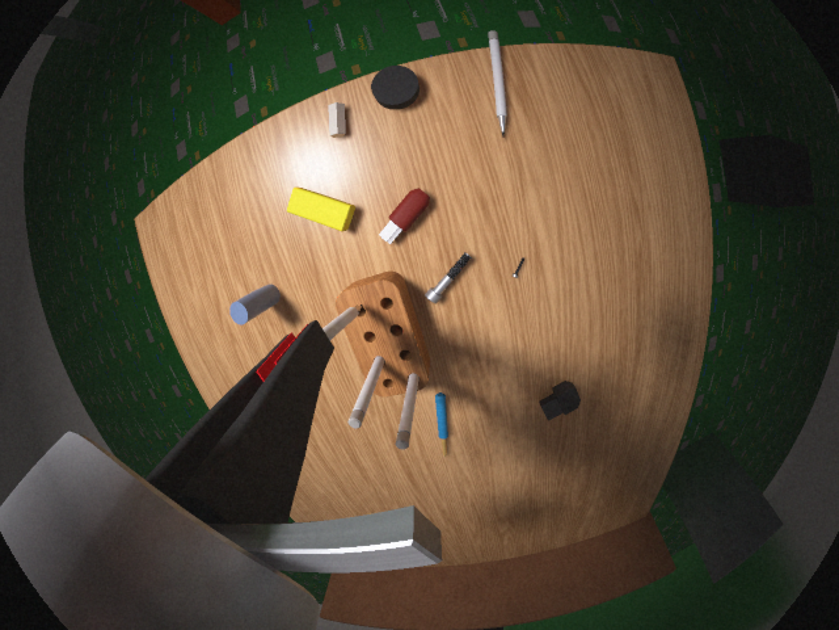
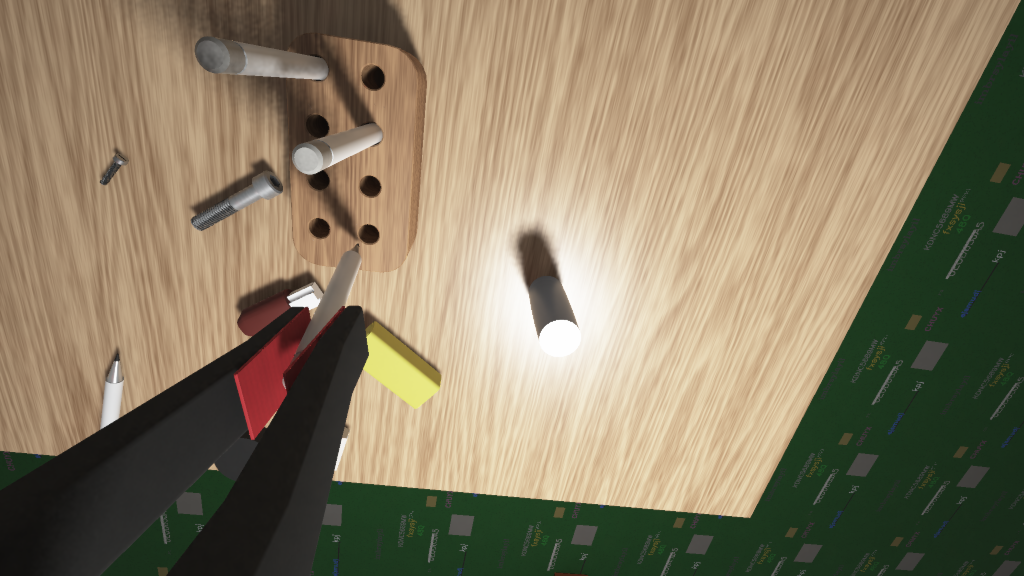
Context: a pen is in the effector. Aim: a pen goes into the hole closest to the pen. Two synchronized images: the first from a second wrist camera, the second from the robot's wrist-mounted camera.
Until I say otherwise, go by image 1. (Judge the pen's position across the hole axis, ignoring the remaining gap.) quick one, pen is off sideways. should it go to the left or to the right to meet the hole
to the left
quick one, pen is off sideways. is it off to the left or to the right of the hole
to the right
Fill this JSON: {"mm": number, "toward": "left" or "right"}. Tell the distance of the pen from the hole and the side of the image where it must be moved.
{"mm": 2.7, "toward": "left"}
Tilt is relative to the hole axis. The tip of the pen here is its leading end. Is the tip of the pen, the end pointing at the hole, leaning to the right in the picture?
Yes
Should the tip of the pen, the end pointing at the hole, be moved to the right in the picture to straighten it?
No
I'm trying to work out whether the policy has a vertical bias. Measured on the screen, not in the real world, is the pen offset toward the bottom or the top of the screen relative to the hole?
Top
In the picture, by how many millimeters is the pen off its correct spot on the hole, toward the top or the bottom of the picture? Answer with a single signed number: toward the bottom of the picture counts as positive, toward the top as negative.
-5.8 mm
